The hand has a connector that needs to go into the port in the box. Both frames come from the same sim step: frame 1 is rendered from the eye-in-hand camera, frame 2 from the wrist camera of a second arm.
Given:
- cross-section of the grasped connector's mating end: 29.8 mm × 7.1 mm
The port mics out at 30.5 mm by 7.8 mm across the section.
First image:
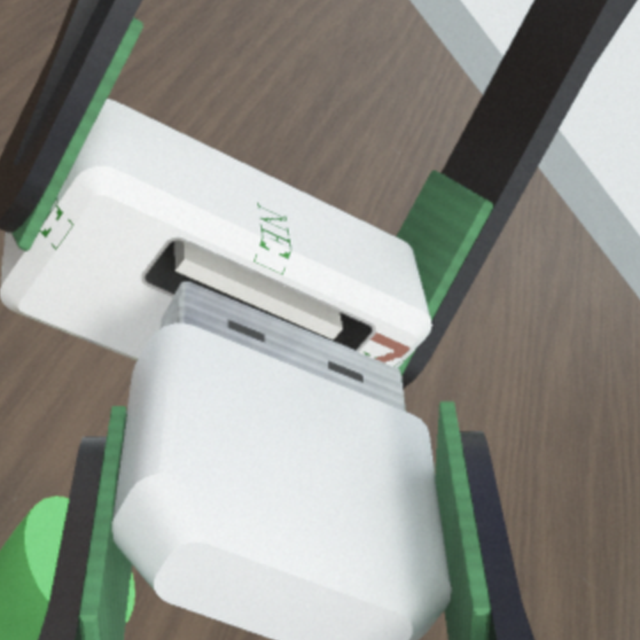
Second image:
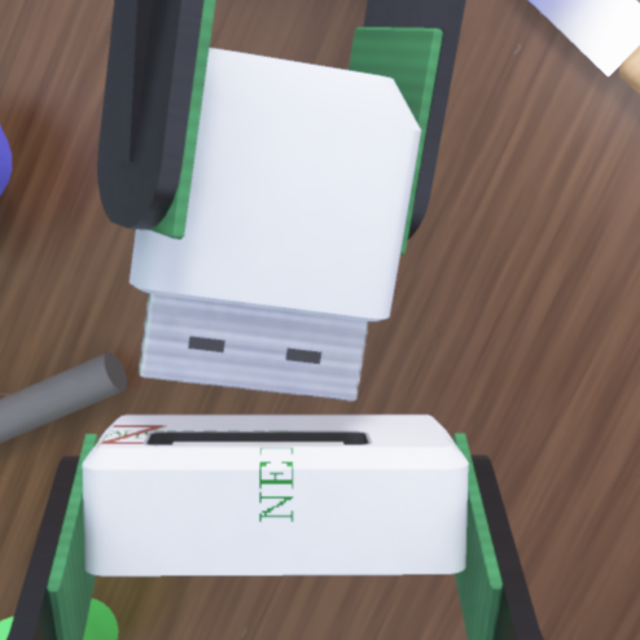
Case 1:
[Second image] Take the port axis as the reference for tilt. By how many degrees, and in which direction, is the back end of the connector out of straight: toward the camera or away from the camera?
4°, toward the camera
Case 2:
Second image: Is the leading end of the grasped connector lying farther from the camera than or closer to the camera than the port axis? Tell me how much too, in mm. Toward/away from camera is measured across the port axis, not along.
Closer, 1.1 mm
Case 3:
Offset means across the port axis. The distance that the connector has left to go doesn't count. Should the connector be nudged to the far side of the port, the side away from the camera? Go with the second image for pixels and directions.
Yes
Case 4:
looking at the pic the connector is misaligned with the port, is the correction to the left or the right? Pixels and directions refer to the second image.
to the right
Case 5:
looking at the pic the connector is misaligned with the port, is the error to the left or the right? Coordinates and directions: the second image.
to the left
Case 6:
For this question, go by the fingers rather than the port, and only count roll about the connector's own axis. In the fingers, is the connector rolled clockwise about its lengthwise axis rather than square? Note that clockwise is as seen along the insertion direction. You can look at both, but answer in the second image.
Yes
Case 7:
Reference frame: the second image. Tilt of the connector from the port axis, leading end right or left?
Left
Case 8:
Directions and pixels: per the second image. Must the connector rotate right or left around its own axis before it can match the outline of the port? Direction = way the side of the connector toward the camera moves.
Left
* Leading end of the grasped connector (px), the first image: (282, 346)
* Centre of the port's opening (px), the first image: (261, 304)
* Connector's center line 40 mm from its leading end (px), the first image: (285, 583)
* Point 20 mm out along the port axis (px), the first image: (276, 418)
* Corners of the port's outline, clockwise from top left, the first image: (173, 237), (376, 327), (342, 366), (140, 280)
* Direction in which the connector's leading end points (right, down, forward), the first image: [-0.03, -0.52, 0.85]
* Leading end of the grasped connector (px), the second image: (247, 383)
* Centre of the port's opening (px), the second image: (258, 438)
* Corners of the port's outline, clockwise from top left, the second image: (152, 432), (364, 432), (369, 445), (145, 445)
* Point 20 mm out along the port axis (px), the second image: (258, 296)
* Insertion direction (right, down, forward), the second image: [0.00, 0.99, 0.12]
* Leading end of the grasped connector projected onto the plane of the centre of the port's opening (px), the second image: (247, 440)
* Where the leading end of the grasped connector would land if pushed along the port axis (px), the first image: (276, 302)
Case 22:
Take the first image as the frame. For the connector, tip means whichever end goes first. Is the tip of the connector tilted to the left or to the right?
The tip is tilted to the right.
